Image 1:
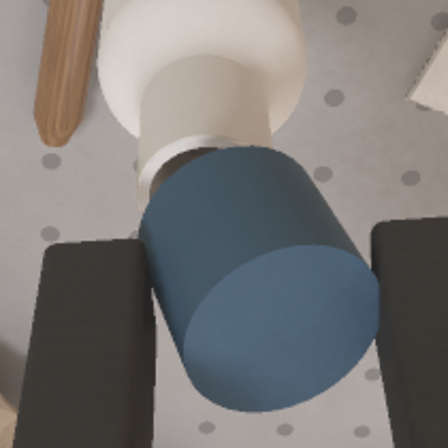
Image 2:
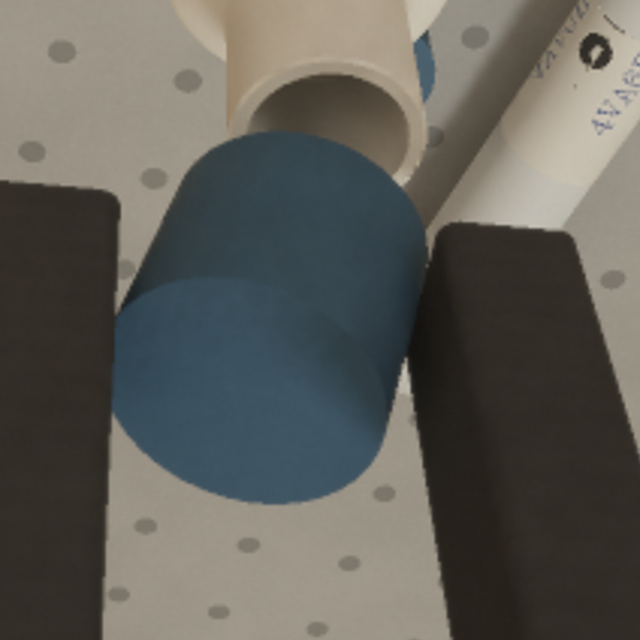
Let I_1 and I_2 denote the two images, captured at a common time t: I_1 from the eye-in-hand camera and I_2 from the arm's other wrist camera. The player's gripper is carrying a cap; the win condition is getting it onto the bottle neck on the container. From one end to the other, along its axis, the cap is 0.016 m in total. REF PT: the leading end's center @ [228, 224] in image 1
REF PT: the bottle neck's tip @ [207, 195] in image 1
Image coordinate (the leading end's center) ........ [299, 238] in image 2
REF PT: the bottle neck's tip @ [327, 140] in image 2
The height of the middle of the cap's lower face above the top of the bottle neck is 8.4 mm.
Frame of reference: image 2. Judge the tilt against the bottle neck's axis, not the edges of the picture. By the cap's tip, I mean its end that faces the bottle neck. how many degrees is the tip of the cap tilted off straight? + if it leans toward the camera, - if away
-4°
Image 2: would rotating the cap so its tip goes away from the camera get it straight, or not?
no
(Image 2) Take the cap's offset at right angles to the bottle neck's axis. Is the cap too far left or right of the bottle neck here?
left
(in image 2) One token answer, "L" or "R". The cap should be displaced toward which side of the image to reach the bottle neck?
R
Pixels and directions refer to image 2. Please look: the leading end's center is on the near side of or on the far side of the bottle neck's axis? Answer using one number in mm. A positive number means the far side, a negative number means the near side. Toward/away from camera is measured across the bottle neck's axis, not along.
2
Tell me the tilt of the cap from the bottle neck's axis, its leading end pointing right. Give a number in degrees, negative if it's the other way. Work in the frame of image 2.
15
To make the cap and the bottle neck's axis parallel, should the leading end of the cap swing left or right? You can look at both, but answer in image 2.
Left
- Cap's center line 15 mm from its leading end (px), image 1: [280, 322]
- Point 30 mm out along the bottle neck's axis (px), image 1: [214, 407]
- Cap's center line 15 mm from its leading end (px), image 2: [246, 381]
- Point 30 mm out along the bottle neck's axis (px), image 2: [357, 448]
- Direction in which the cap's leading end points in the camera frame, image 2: [0.24, -0.48, 0.84]
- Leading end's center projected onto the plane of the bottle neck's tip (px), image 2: [293, 163]
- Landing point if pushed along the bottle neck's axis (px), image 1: [225, 174]
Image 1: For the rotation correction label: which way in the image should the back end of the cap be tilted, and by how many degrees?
Left, 16°
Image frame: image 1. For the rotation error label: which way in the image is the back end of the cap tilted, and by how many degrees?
Right, 16°
